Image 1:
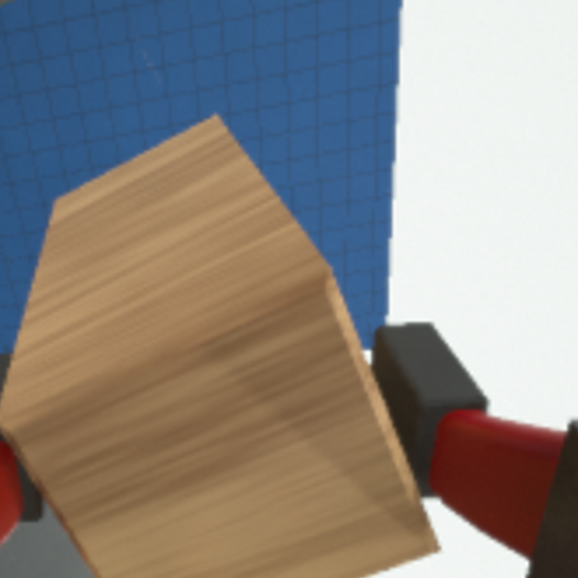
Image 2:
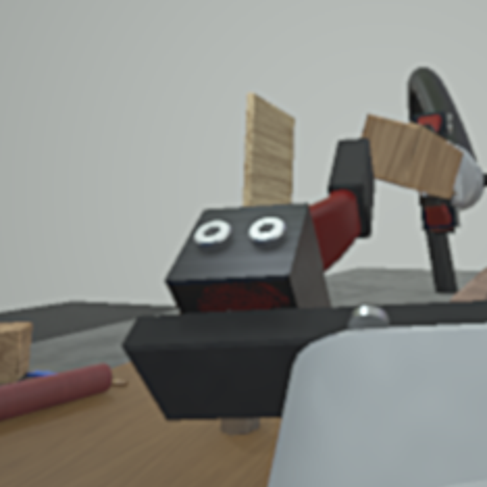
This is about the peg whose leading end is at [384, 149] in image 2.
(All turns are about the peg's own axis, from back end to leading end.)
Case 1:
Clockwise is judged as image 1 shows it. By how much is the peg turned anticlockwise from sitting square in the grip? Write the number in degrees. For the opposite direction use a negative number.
23
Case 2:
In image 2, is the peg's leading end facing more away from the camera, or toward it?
Toward
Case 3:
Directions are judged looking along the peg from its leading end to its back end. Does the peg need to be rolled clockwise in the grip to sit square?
No
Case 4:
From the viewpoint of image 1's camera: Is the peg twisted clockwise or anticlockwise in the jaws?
Anticlockwise
